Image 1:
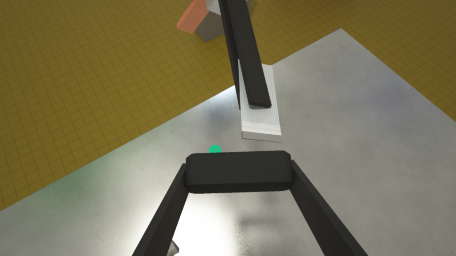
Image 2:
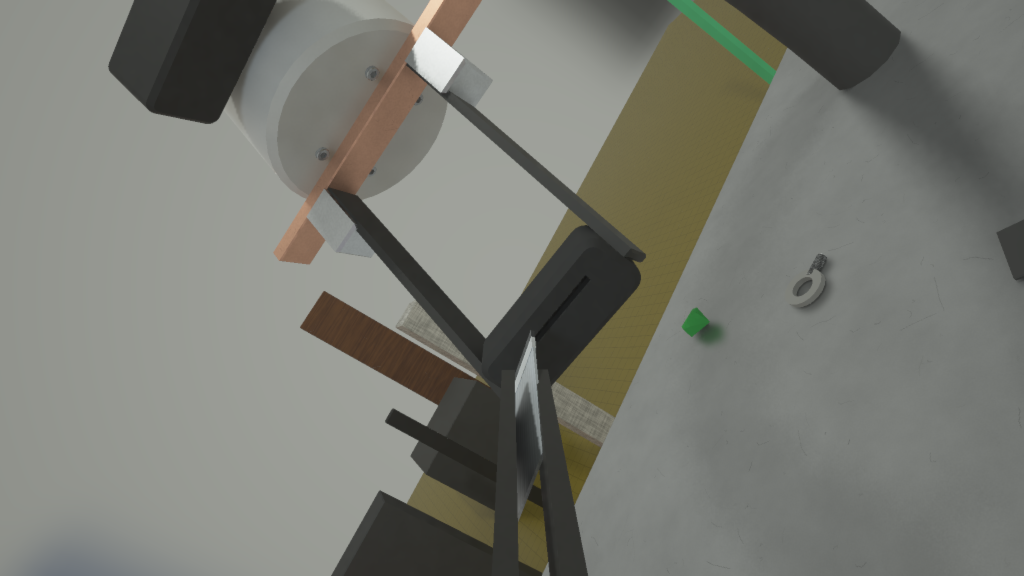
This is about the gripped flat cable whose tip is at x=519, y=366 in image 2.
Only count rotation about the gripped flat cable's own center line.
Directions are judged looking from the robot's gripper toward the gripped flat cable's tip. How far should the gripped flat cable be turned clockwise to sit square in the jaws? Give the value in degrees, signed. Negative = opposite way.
-18
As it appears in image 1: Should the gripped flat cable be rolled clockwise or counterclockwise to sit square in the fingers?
clockwise
